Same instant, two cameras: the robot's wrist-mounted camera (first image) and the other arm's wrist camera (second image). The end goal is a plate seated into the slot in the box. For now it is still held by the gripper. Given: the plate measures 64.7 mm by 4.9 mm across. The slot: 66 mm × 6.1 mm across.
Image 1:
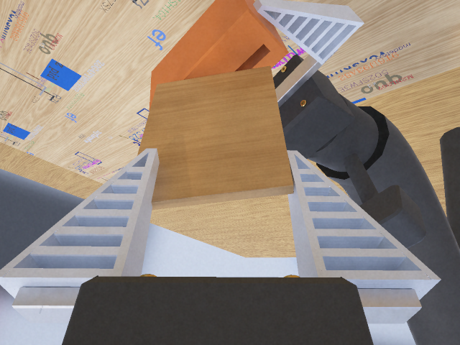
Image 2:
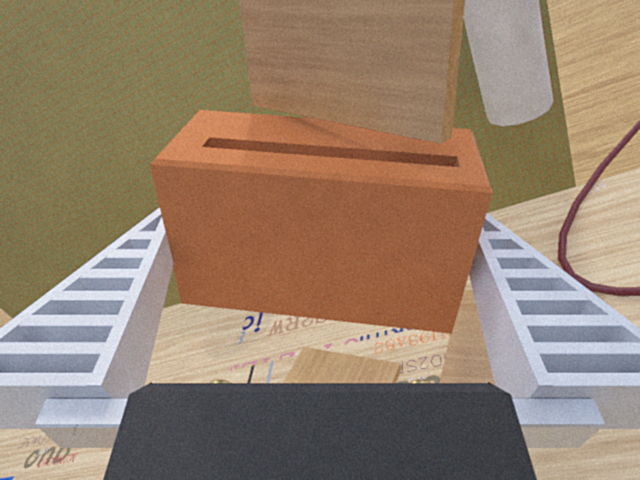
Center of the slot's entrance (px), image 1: (224, 87)
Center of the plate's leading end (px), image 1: (213, 78)
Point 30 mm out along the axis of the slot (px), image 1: (231, 117)
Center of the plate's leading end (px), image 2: (338, 119)
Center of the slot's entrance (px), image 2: (328, 151)
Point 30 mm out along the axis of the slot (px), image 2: (333, 26)
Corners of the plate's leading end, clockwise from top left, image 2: (252, 106), (264, 102), (451, 138), (441, 144)
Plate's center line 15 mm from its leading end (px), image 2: (336, 61)
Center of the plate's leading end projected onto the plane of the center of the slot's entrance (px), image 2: (337, 134)
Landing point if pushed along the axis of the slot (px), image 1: (212, 74)
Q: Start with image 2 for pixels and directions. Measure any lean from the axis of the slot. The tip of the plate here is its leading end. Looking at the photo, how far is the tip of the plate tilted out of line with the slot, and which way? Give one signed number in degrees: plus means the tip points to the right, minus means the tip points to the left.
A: 4°
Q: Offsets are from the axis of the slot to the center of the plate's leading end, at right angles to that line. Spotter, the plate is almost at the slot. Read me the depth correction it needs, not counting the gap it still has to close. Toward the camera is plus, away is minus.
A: +10.7 mm
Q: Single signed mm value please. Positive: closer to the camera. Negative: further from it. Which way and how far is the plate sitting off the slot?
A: -10.7
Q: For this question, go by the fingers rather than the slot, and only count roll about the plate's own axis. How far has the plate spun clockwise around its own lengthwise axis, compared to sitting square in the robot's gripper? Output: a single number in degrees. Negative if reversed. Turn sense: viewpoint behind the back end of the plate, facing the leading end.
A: -11
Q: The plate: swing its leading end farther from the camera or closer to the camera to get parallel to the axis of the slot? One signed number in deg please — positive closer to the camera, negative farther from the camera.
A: -6
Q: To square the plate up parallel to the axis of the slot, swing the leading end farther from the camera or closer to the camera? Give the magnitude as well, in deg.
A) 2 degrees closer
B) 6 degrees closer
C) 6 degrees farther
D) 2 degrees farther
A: C
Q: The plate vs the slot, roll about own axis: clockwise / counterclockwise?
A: Clockwise
